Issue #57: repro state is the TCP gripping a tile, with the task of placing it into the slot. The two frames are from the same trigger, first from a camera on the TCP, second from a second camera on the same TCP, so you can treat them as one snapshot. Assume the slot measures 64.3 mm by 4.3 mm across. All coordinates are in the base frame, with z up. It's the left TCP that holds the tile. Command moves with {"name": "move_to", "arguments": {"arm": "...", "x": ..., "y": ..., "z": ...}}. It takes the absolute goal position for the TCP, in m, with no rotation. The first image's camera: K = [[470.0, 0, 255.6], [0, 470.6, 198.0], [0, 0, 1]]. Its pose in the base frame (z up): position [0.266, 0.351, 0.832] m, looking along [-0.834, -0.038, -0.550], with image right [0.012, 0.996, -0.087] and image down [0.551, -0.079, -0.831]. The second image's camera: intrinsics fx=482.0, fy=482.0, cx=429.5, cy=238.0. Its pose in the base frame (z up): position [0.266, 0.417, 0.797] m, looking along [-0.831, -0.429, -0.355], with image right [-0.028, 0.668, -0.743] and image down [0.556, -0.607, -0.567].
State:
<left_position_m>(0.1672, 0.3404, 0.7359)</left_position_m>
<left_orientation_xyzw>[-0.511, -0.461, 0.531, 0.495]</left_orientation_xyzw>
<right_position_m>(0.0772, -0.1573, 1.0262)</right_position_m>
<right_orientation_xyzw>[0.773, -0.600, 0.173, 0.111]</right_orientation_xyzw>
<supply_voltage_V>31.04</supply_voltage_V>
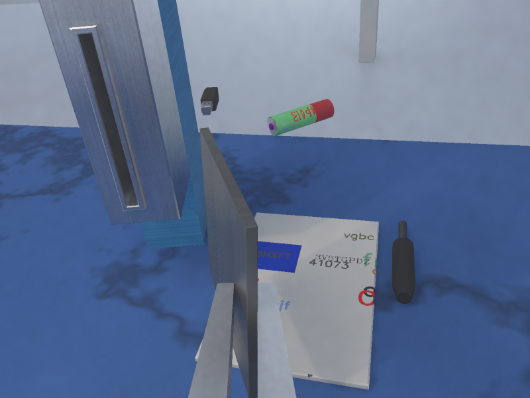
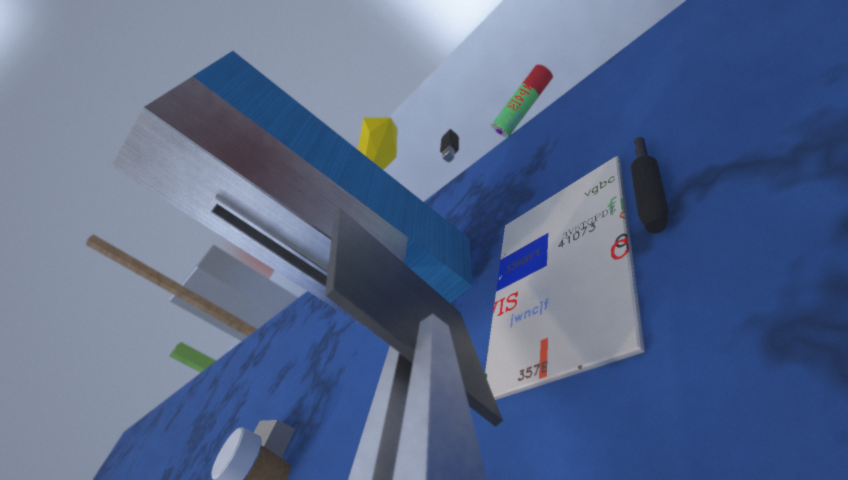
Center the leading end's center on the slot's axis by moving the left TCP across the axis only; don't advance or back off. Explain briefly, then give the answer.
Now at (0.1672, 0.3404, 0.7359)
Move by (0.0000, -0.0300, 0.0314)
x: 0.1672 + 0.0000 = 0.1672
y: 0.3404 - 0.0300 = 0.3104
z: 0.7359 + 0.0314 = 0.7673
=> {"name": "move_to", "arguments": {"arm": "left", "x": 0.1672, "y": 0.3104, "z": 0.7673}}
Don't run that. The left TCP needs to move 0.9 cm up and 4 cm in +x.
{"name": "move_to", "arguments": {"arm": "left", "x": 0.2072, "y": 0.3404, "z": 0.7449}}
